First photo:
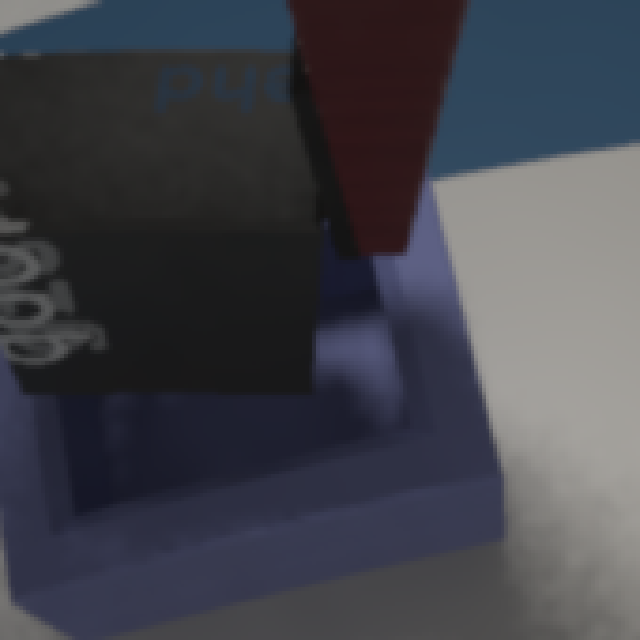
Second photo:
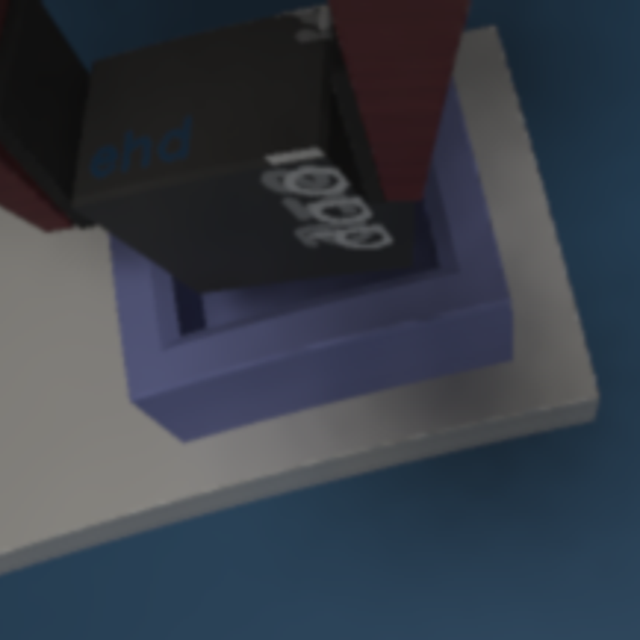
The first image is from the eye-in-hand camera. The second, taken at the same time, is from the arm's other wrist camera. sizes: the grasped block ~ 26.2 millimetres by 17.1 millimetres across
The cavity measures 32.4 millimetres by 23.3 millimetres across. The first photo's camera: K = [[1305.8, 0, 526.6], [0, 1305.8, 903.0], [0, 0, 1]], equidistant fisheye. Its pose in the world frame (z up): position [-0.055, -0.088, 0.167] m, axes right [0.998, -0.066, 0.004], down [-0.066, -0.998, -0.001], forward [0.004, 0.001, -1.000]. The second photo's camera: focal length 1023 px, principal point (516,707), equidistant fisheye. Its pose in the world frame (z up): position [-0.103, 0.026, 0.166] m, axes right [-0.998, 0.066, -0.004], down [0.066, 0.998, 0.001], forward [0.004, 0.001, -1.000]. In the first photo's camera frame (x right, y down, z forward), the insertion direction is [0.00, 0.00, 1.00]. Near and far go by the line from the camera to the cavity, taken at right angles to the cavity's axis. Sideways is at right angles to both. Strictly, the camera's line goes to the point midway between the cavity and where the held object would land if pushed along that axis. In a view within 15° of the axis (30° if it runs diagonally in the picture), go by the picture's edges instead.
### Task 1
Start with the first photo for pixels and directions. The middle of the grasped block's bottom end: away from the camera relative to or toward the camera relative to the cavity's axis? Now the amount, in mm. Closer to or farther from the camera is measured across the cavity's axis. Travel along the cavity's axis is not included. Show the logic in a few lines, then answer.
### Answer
The first photo: lower end at (174,314), cavity at (214,352)
The second photo: lower end at (307,215), cavity at (289,211)
Let g be the gap along the axis, d the offset away from the first photo's camera, and s the offset to the right in the first photo
s ≈ -1.4 mm
In the first photo it looks 5.0 mm out along the axis: 0.47 g + 0.88 d + 0.01 s = 5.0
In the second photo it looks -1.3 mm out along the axis: 0.51 g - 0.86 d - 0.07 s = -1.3
Solving: g = 3.6 mm, d = 3.8 mm
=> away, 3.8 mm

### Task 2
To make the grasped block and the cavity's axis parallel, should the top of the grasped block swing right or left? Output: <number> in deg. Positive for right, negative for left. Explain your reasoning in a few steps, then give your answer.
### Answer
Lower end at (174,314)
20 mm back along its center line: (157,196)
If it were straight, that would be at (112,209)
The difference has a component of 45.0 px right
At about 13.0 px/mm, that's 45.0 / 13.0 = 3.5 mm
Its top leans asin(3.5 / 20) = 10° that way, so its lower end points left
=> -10

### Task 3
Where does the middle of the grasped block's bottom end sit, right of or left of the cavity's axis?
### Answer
left

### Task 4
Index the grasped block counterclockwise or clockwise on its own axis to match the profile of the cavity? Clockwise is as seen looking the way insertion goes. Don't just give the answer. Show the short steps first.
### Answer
Across its lower end, its midline runs from (41,316) to (310,316)
Matched to the cavity, that would run from (41,342) to (308,290)
So it's rolled about 13° clockwise
=> counterclockwise

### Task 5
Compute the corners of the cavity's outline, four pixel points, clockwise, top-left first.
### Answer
(38,297), (361,208), (409,420), (67,511)

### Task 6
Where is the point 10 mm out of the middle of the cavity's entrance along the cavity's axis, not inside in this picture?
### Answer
(189,306)

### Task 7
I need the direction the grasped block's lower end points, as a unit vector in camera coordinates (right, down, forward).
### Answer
[-0.18, 0.05, 0.98]

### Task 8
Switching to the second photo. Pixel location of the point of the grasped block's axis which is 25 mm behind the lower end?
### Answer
(214,117)

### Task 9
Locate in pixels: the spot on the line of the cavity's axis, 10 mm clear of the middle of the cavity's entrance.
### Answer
(270,172)

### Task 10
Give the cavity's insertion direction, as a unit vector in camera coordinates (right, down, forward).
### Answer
[0.00, 0.00, 1.00]

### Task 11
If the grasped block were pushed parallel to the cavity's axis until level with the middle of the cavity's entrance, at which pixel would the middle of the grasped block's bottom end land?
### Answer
(313,228)

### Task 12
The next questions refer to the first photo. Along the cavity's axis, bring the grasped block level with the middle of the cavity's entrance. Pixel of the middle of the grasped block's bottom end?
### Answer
(184,330)
